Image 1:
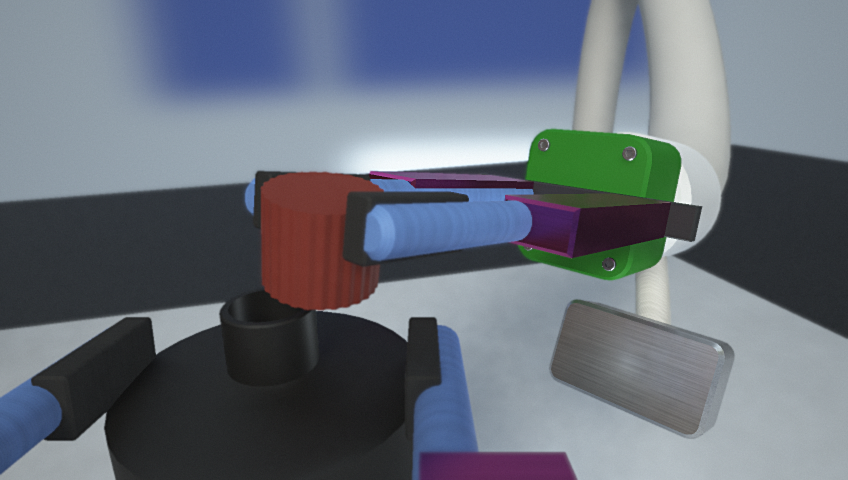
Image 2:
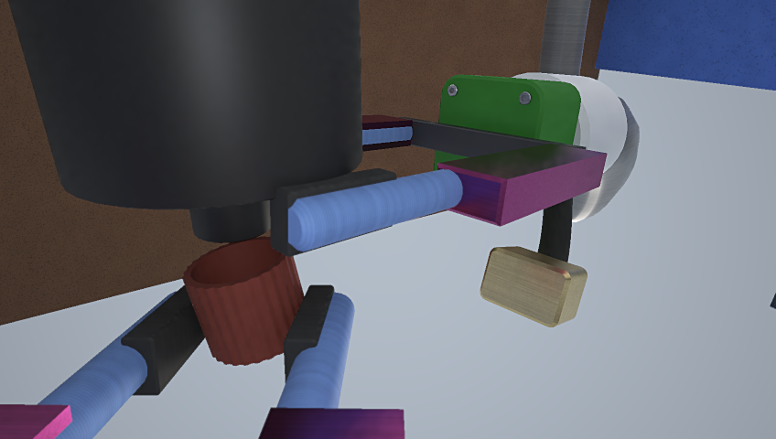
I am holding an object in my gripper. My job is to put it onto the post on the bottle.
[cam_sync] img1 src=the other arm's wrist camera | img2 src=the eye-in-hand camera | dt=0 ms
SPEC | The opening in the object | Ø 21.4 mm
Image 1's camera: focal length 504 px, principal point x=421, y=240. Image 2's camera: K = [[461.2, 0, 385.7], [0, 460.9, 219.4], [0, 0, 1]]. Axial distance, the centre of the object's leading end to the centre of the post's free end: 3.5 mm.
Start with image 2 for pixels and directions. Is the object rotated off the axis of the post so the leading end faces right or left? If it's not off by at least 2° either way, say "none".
Left

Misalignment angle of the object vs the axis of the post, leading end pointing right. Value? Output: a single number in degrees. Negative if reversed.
-9

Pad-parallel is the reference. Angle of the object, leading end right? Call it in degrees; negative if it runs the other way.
-10

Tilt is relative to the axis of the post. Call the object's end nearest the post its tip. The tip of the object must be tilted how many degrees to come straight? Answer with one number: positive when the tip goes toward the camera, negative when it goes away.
+3°

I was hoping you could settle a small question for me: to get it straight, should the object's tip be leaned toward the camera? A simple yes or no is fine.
Yes

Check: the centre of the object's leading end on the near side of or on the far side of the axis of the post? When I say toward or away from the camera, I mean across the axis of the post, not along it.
Near side
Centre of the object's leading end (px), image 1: x=321, y=278
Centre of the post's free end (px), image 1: x=268, y=304
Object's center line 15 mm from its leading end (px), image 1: x=324, y=216
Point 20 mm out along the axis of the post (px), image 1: x=258, y=213
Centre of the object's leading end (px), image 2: x=237, y=259
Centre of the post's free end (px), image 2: x=234, y=227
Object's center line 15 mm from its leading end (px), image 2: x=255, y=312
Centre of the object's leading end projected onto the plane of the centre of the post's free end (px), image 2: x=235, y=246
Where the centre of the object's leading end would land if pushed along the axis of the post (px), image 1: x=322, y=293

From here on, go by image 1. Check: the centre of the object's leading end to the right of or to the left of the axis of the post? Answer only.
Right

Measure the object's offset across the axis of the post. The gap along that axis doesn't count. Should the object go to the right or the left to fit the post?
It should go to the left.

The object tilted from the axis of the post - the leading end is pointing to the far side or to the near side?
Far side

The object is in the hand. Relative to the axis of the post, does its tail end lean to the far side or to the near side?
Near side
